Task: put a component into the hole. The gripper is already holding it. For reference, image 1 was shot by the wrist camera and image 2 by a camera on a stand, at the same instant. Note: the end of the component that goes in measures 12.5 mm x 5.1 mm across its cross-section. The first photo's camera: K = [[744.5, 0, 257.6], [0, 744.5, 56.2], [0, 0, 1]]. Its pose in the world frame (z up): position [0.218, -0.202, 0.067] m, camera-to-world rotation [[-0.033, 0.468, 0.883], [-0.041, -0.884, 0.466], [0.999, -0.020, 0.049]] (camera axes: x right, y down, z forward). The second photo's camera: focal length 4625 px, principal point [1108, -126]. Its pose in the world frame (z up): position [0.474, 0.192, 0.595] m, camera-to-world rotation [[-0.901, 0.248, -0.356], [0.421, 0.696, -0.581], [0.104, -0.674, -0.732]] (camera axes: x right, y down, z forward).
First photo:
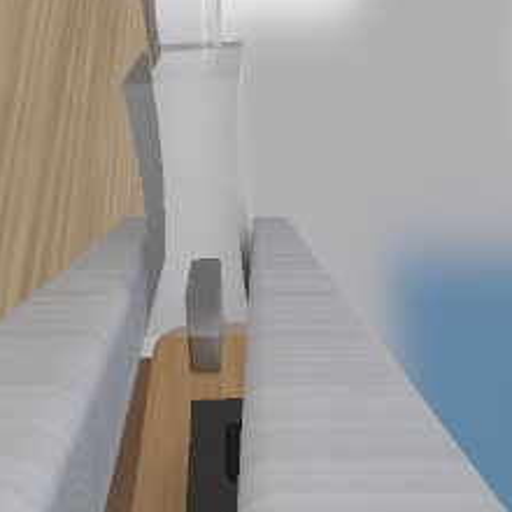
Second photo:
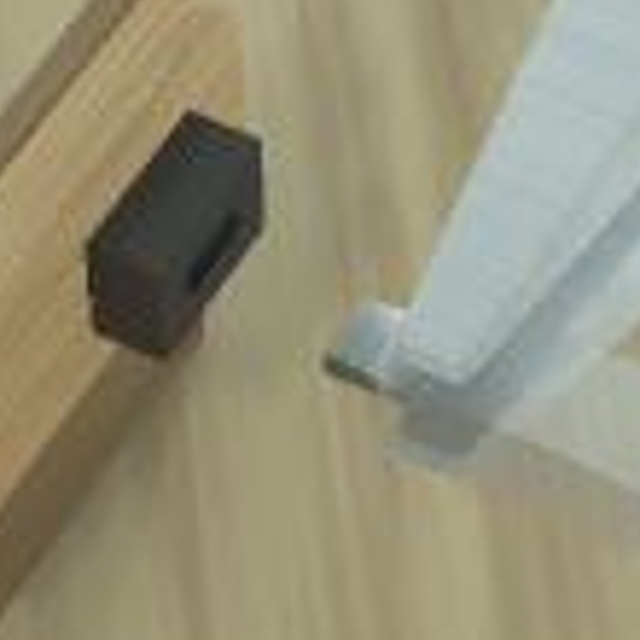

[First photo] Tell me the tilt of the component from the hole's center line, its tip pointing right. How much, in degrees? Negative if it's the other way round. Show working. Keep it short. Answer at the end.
Tip at [208, 349]
50 mm back along its center line: [188, 70]
If it were straight, that would be at [200, 68]
The difference has a component of 11.7 px left
At about 6.49 px/mm, that's 11.7 / 6.49 = 1.8 mm
Its tail end leans asin(1.8 / 50) = 2° that way, so its tip points right
So: +2
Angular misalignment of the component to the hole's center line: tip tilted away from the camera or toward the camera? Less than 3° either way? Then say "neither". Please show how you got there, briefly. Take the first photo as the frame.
If it were straight, the component would be seen about 55° from end-on
It's seen about 54° from end-on
Its tail end leans 55 - 54 = 1° toward the camera, so its tip points away from the camera
So: neither
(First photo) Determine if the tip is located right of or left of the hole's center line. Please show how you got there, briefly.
Tip at [208, 349], hole at [245, 450]
Gap along the axis ≈ 20.6 mm
Pushed straight in, it lands at [211, 451]
Its miss has a component of 33.9 px left
Scale that way ≈ 5.62 px/mm
Offset = 33.9 / 5.62 = 6.0 mm
So: left
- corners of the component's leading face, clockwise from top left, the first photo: [197, 328], [224, 328], [220, 372], [190, 373]
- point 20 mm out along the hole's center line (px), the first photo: [243, 352]
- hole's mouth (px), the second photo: [213, 251]
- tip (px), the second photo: [343, 332]
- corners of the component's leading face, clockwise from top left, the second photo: [364, 293], [362, 314], [322, 372], [323, 350]
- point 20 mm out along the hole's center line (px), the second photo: [339, 304]
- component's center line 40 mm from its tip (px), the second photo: [599, 441]
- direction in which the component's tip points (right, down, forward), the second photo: [-0.92, -0.36, 0.16]
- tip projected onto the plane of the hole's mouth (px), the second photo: [214, 278]
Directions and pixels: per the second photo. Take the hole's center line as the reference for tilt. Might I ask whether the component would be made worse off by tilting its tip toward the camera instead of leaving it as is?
Yes
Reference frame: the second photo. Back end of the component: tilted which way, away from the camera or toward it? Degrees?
Away from the camera, 2°
